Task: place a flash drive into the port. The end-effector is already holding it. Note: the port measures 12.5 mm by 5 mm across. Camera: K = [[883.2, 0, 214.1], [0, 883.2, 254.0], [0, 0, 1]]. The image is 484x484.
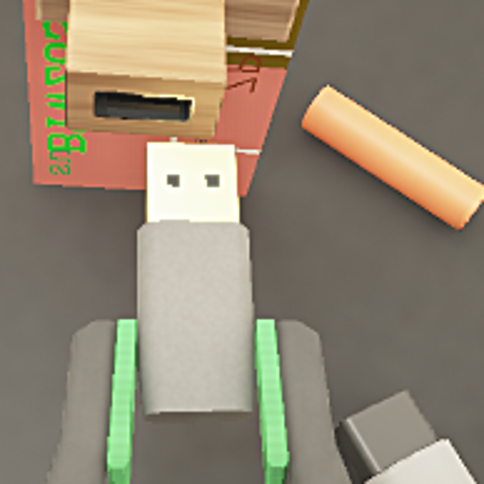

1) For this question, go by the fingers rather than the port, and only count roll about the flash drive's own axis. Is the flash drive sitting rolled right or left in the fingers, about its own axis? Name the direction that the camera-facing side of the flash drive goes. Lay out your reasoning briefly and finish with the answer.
Across its tip, its midline runs from [146, 149] to [232, 151]
Square in the fingers, that would run from [146, 151] to [233, 149]
So it's rolled about 5° right
Answer: Right

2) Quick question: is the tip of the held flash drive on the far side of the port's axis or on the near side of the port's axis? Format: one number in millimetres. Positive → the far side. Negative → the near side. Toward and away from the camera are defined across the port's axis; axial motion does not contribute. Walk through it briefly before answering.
Tip at [189, 150], port at [143, 107]
Gap along the axis ≈ 2.4 mm
Pushed straight in, it lands at [189, 136]
Its miss has a component of 28.4 px to the far side
Scale that way ≈ 4.52 px/mm
Offset = 28.4 / 4.52 = 6.3 mm
Answer: +6.3

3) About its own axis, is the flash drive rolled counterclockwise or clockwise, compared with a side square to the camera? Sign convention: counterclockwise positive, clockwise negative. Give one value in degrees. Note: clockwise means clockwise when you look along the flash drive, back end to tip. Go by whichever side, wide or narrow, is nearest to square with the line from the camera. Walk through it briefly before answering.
Across its tip, its midline runs from [146, 149] to [232, 151]
Square to the camera, that would run from [146, 151] to [233, 149]
So it's rolled about 6° clockwise
Answer: -6

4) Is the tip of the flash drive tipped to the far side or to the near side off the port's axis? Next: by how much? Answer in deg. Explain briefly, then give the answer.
If it were straight, the flash drive would be seen about 55° from end-on
It's seen about 62° from end-on
Its back end leans 62 - 55 = 7° to the far side, so its tip points to the near side
Answer: Near side, 7°

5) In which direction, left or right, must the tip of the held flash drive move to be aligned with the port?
Left

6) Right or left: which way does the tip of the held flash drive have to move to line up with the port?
Left

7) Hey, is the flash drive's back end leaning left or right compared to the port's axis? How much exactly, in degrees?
Right, 1°

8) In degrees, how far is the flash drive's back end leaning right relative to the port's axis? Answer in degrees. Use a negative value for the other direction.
+1

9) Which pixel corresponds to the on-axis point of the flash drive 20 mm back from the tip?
[194, 288]

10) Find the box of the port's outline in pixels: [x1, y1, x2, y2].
[95, 91, 192, 121]

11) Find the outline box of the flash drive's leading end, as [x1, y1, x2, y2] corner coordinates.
[145, 141, 235, 158]

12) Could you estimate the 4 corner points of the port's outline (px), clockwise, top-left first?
[96, 91], [192, 98], [188, 121], [95, 115]

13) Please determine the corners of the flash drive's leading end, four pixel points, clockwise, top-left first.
[146, 141], [235, 143], [230, 158], [145, 157]

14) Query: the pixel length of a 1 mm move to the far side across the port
4.7

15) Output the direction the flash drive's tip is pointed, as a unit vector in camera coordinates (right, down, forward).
[-0.04, -0.93, 0.36]

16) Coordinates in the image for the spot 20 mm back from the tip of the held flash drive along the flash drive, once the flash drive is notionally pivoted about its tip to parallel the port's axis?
[191, 279]
